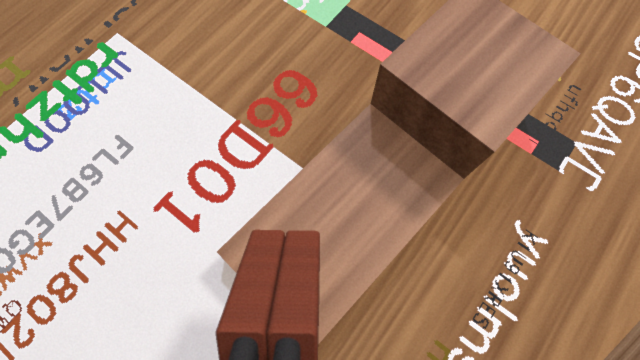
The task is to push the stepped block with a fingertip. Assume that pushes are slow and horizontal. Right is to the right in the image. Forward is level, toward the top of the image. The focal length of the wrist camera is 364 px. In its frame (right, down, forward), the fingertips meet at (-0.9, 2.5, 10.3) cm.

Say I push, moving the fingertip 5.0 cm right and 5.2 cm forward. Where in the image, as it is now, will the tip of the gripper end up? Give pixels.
(444, 105)

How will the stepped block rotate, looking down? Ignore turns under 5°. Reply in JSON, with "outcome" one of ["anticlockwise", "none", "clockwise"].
{"outcome": "none"}
